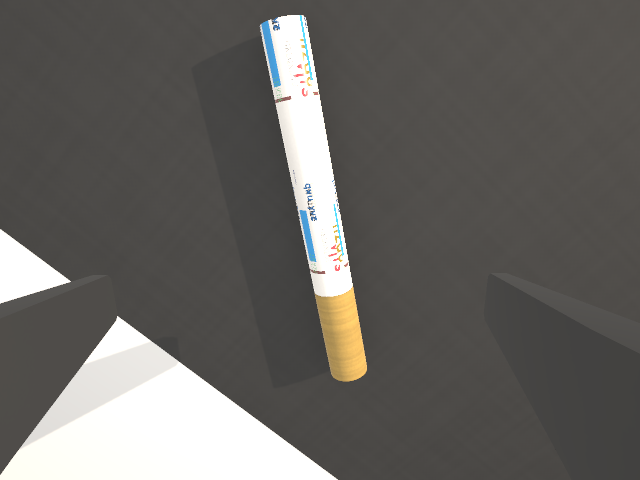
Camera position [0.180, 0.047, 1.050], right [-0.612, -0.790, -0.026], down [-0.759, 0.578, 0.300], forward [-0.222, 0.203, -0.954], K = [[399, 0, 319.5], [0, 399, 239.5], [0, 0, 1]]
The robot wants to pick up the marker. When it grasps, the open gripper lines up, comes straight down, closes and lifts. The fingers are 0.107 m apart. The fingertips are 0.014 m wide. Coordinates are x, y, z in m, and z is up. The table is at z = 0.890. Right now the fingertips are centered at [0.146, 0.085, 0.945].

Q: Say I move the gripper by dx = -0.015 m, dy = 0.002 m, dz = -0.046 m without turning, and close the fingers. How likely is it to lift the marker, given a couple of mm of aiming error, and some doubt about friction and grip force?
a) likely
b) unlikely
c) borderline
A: c

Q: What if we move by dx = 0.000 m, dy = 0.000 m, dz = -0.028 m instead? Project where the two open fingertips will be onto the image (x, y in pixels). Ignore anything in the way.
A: [154, 262] and [456, 260]

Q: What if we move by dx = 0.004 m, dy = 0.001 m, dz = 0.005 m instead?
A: [91, 294] and [482, 292]

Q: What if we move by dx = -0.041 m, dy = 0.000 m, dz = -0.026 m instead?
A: [228, 345] and [517, 345]

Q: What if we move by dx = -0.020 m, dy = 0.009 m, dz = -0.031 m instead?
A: [178, 313] and [462, 312]
